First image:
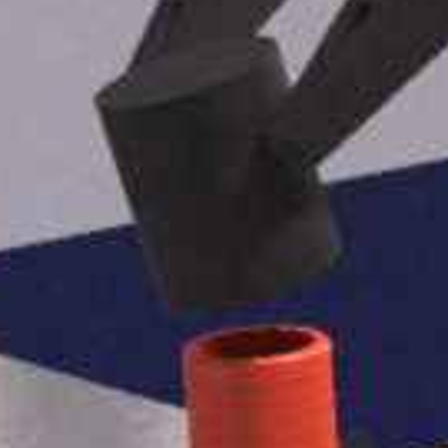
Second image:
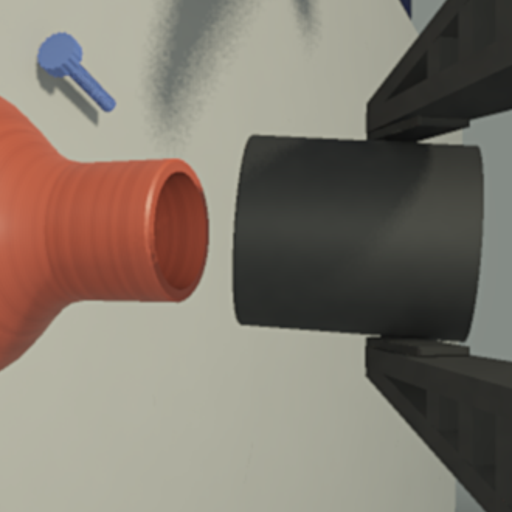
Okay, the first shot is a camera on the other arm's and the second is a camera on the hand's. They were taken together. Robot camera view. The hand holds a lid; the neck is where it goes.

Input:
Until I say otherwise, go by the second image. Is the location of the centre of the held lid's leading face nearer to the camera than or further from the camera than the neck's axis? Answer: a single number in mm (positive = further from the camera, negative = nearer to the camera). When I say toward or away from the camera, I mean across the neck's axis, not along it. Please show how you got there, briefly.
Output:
The second image: leading end at [245, 230], neck at [181, 230]
The first image: leading end at [250, 272], neck at [255, 343]
Let g be the gap along the axis, d the offset away from the second image's camera, and s the offset downward in the second image
s ≈ 0.0 mm
In the second image it looks 9.3 mm out along the axis: 0.9 g + 0.44 d = 9.3
In the first image it looks 0.0 mm across the axis (right is positive): -0.68 d - 0.73 s = 0.0
Solving: g = 10.3 mm, d = 0.0 mm
Answer: 0.0
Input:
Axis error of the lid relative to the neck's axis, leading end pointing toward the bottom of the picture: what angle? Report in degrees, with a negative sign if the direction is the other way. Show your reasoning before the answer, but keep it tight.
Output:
Leading end at [245, 230]
30 mm back along its center line: [458, 243]
If it were straight, that would be at [457, 227]
The difference has a component of 16.4 px toward the bottom of the picture
At about 7.36 px/mm, that's 16.4 / 7.36 = 2.2 mm
Its tail end leans asin(2.2 / 30) = 4° that way, so its leading end points toward the top of the picture
Answer: -4
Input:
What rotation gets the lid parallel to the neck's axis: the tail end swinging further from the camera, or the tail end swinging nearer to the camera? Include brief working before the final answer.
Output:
If it were straight, the lid would be seen about 68° from end-on
It's seen about 83° from end-on
Its tail end leans 83 - 68 = 15° further from the camera, so its leading end points nearer to the camera
Answer: Nearer
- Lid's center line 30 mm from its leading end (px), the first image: [188, 81]
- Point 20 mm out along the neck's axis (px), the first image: [245, 206]
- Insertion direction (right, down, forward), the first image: [0.07, 1.00, 0.06]
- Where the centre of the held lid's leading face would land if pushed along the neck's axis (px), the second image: [181, 230]
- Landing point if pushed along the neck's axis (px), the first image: [255, 343]
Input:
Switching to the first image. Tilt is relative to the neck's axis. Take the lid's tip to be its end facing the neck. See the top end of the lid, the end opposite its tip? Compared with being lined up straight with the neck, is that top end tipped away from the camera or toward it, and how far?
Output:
Toward the camera, 8 degrees.
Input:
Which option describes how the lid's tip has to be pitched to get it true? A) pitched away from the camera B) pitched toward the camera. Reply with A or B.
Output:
B
